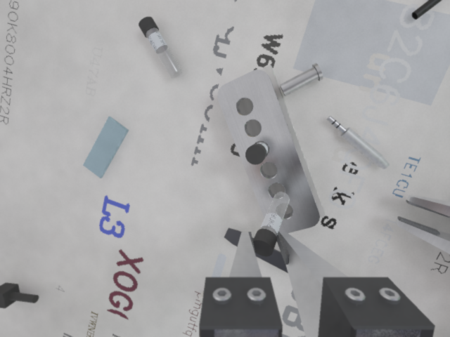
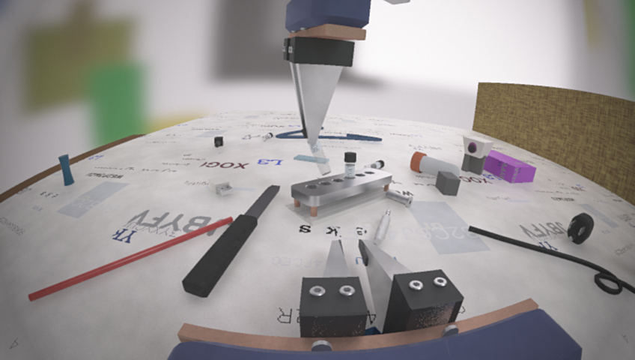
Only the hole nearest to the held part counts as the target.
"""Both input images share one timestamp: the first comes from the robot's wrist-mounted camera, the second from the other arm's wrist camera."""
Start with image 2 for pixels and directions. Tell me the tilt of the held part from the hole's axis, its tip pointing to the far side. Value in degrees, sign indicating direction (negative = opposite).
-3

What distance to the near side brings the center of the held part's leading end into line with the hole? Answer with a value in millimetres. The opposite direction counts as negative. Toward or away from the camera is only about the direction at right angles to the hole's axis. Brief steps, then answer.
Image 2: tip at (326, 173), hole at (325, 183)
Image 1: tip at (282, 197), hole at (276, 191)
Let g be the gap along the axis, d the offset away from image 2's camera, and s the offset to the right in image 2
s ≈ 0.5 mm
In image 2 it looks 7.8 mm out along the axis: 0.95 g + 0.31 d = 7.8
In image 1 it looks 4.1 mm across the axis (right is positive): -1.0 d + 0.09 s = 4.1
Solving: g = 9.5 mm, d = -4.1 mm
So: -4.1

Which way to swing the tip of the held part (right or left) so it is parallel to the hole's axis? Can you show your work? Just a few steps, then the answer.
Tip at (326, 173)
20 mm back along its center line: (316, 150)
If it were straight, that would be at (326, 148)
The difference has a component of 10.0 px left
At about 1.28 px/mm, that's 10.0 / 1.28 = 7.8 mm
Its rear end leans asin(7.8 / 20) = 23° that way, so its tip points right
So: Left
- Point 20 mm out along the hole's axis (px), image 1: (273, 201)
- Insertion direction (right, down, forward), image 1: [0.26, -0.20, 0.95]
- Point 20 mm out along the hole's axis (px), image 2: (326, 159)
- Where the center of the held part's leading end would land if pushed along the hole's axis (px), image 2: (326, 184)
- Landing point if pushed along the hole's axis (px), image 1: (283, 192)

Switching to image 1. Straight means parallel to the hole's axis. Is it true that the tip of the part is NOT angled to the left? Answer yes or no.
yes
